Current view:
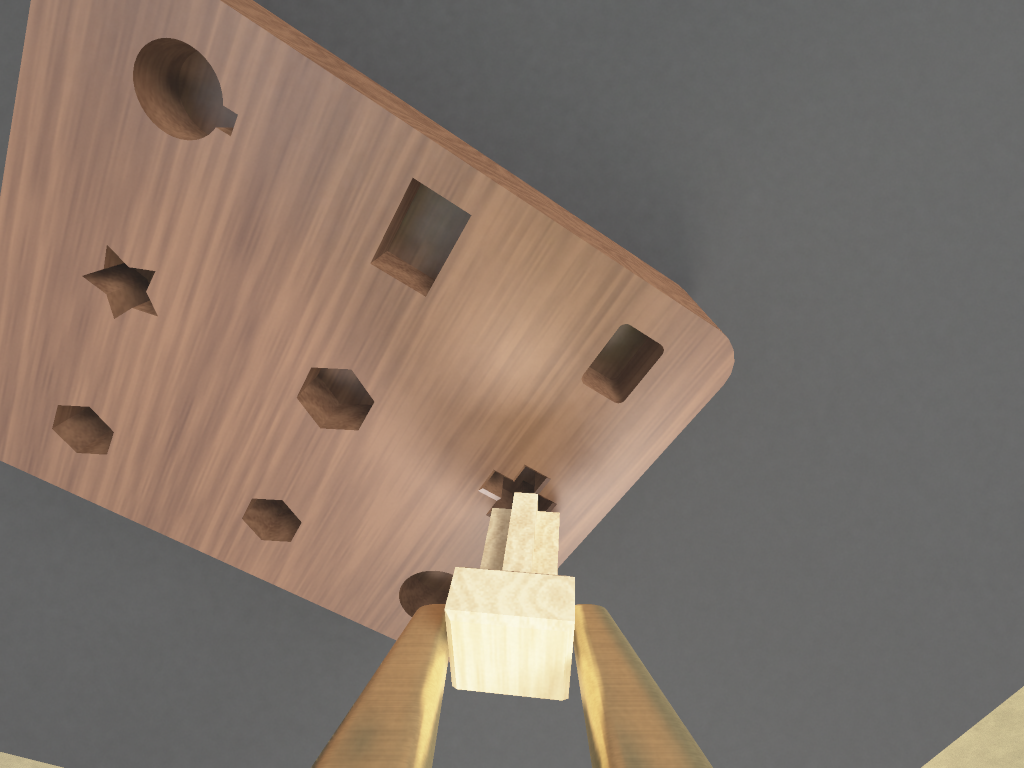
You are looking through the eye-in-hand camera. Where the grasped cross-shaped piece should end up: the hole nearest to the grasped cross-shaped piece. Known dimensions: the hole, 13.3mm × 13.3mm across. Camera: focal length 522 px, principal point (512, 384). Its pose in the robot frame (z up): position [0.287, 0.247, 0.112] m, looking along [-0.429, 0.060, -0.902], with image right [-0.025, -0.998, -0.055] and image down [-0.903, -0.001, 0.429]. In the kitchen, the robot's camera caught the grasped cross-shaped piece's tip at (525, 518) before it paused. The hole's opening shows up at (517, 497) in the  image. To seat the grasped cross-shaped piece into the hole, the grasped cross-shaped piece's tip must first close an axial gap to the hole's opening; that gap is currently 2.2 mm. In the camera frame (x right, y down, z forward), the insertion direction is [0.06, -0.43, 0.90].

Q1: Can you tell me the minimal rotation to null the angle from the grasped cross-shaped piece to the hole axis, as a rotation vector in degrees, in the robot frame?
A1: [3, 4, 0]
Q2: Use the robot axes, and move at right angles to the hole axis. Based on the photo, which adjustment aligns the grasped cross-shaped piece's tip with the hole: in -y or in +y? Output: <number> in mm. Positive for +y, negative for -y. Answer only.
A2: 1.6
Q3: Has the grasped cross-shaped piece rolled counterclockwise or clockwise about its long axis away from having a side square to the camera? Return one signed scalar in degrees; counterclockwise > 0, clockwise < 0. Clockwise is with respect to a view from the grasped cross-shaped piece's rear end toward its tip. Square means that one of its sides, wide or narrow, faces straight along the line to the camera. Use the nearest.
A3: 4.5
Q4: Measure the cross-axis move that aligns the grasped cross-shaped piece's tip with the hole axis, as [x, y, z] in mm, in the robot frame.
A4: [3.4, 1.6, 0.0]
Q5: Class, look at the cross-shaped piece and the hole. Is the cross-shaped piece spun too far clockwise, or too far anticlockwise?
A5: anticlockwise
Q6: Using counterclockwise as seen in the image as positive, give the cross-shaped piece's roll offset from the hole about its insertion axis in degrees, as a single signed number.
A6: 31.5
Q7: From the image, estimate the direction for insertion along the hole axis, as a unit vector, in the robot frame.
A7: [0.00, 0.00, -1.00]
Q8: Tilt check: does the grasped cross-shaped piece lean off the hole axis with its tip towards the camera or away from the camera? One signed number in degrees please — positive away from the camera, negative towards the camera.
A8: -3.9
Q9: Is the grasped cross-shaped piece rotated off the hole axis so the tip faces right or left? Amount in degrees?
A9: 2.9° right
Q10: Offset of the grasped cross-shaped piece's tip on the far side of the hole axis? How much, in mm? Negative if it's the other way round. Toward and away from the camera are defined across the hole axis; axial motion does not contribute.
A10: 3.2
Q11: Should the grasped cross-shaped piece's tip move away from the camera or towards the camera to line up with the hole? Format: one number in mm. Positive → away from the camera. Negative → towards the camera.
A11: -3.2
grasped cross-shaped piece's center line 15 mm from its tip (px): (518, 582)
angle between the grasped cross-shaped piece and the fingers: 15.9°
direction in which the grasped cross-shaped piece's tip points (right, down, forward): [0.11, -0.49, 0.87]
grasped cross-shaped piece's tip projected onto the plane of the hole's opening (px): (526, 511)
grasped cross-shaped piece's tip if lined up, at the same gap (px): (517, 504)
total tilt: 4.8°
